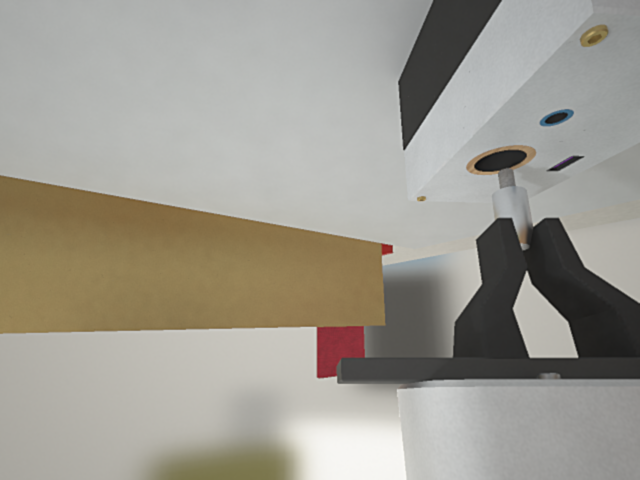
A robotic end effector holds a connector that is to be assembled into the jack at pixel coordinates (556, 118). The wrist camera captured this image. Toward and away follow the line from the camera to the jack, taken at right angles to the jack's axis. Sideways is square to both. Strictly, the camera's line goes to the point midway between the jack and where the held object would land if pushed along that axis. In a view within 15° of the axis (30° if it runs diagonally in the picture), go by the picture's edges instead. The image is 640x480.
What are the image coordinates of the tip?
(505, 170)

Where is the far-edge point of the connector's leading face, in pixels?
(506, 173)

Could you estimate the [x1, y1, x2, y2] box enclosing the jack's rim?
[544, 112, 568, 123]

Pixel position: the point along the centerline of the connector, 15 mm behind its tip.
(510, 203)

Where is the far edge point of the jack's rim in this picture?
(556, 122)

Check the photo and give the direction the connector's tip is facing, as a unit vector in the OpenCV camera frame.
[0.10, -0.92, 0.37]

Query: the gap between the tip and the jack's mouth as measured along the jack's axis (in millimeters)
4.7

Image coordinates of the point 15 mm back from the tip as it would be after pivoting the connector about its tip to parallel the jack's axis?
(510, 205)

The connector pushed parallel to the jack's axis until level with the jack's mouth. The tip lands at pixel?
(503, 160)

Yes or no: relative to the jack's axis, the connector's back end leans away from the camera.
no

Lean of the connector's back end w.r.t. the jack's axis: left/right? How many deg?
0°

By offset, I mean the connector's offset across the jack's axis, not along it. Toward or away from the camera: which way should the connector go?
Toward the camera

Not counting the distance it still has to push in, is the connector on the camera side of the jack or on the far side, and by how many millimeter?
On the far side, 21.4 mm.
